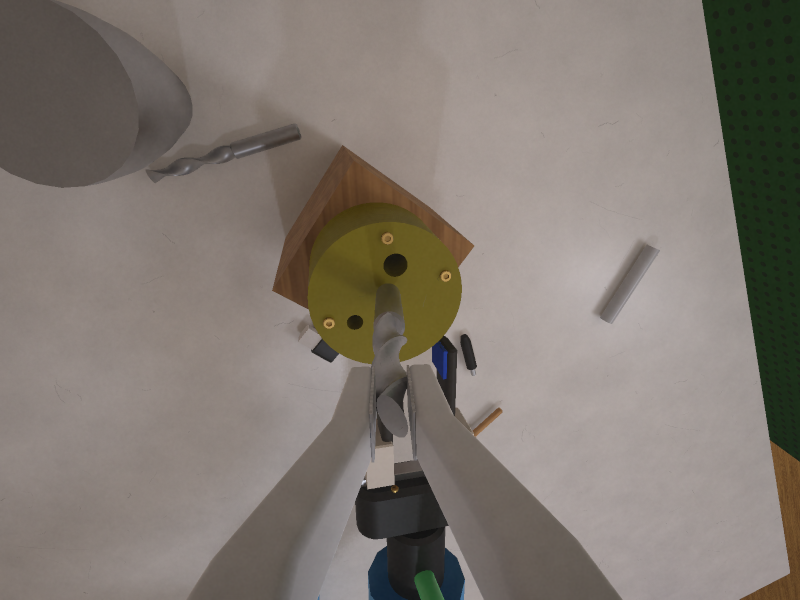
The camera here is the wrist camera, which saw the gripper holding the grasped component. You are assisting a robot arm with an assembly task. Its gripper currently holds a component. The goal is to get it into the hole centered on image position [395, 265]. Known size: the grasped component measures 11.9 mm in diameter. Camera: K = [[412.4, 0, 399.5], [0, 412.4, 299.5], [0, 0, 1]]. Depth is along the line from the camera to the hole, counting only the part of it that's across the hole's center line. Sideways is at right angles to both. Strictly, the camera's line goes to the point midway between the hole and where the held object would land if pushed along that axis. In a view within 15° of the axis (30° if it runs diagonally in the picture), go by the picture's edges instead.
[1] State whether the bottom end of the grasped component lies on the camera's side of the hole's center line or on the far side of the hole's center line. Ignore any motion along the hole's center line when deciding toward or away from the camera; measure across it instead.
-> Far side

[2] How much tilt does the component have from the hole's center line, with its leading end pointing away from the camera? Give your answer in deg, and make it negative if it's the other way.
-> 12

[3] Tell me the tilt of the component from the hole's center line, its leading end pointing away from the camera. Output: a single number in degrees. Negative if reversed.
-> 12

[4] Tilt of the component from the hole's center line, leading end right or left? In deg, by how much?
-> Right, 4°

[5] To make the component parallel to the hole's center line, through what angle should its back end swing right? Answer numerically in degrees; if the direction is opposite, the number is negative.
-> 4
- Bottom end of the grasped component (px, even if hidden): [388, 294]
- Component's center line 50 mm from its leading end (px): [389, 326]
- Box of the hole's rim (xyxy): [383, 253, 407, 276]
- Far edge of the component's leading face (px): [391, 303]
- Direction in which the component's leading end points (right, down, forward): [-0.04, -0.25, 0.97]
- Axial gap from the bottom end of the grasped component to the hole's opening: 4.7 mm
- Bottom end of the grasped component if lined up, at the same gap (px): [397, 268]
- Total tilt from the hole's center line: 13°
